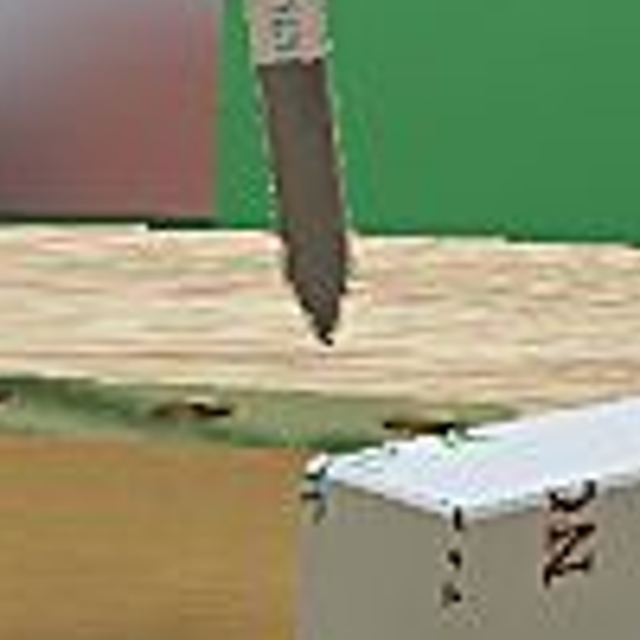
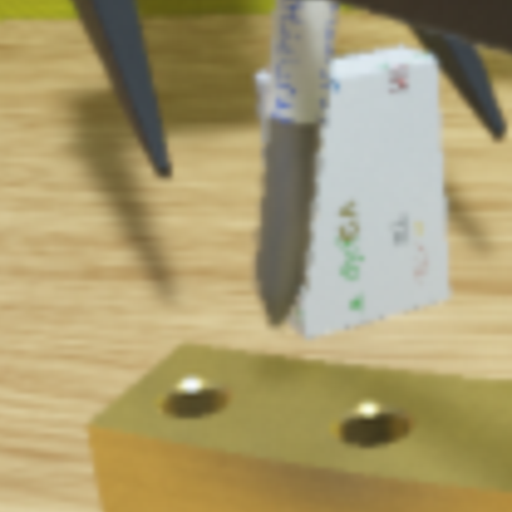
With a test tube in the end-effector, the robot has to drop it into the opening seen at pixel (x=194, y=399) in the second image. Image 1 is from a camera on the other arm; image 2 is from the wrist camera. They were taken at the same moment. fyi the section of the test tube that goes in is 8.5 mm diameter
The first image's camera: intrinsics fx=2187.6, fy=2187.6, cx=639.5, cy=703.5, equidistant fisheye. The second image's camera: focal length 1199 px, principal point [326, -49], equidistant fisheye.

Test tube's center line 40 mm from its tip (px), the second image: [301, 65]
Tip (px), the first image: [327, 342]
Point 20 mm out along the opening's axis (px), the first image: [433, 257]
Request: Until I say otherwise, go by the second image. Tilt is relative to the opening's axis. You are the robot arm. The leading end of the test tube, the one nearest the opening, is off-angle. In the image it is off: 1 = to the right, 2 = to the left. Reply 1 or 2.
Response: 2
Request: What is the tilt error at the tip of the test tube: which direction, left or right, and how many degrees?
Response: Left, 10°
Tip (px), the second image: [275, 329]
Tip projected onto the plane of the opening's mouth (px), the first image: [323, 428]
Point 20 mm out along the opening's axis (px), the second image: [178, 277]
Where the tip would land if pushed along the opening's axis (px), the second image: [281, 391]
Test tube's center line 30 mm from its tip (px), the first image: [294, 87]
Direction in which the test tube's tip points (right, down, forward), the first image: [0.08, 0.91, 0.40]
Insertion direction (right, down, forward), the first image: [-0.09, 0.93, 0.36]
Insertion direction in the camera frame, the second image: [0.08, 0.99, 0.13]
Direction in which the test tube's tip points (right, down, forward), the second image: [-0.10, 0.98, 0.15]
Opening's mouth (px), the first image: [423, 422]
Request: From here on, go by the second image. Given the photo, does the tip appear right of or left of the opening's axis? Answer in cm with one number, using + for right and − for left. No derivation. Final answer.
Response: 1.29
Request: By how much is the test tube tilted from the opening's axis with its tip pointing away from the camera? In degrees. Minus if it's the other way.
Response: 3
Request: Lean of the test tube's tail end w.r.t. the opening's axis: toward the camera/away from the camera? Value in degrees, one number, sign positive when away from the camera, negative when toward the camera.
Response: -3
